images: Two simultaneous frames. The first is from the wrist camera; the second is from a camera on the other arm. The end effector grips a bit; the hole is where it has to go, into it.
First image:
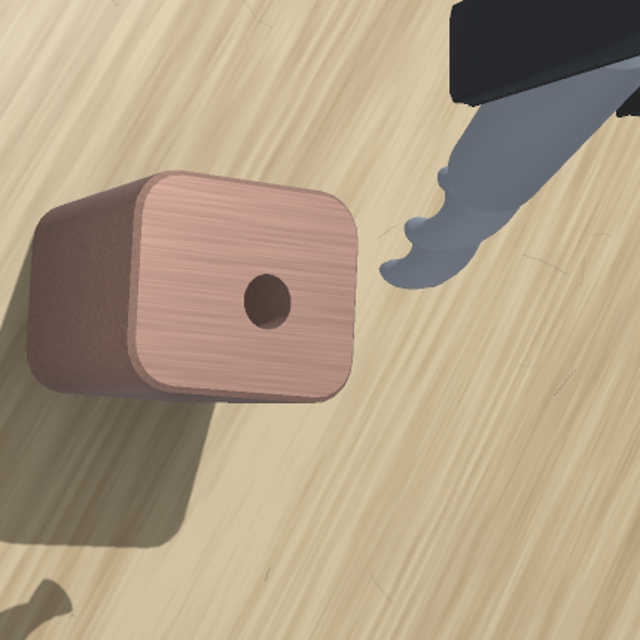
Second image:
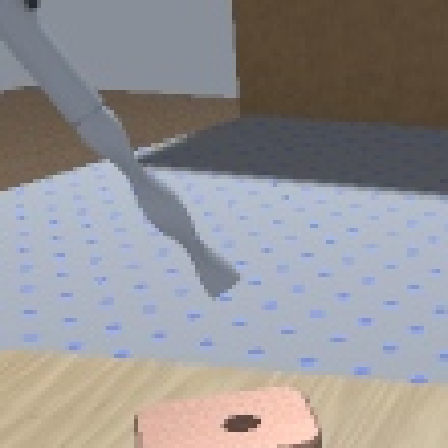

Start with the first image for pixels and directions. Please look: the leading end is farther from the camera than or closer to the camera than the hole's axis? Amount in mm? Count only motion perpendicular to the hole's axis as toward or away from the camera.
0 mm

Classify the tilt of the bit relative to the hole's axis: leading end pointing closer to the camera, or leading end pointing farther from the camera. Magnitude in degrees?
31 degrees farther

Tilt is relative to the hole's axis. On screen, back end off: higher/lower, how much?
Higher, 10°

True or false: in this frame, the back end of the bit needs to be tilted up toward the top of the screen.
False

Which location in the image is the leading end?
x=412, y=273

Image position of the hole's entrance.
x=267, y=301

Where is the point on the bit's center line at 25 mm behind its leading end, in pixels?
x=439, y=239

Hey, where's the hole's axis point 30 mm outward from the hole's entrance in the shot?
x=366, y=289

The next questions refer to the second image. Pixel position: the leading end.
x=227, y=288

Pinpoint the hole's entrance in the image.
x=241, y=423

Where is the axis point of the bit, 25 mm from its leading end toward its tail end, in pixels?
x=173, y=221

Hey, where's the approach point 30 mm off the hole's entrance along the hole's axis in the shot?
x=233, y=330

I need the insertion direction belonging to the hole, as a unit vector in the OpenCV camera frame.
[0.02, 0.95, 0.32]

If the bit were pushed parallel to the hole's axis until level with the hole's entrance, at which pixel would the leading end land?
x=238, y=421

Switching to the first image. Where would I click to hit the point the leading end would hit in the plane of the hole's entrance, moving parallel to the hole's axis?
x=265, y=293

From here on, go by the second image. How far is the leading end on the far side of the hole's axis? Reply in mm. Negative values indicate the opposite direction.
+2

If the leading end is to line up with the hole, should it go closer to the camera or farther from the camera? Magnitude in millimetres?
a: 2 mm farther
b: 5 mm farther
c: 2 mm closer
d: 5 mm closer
c
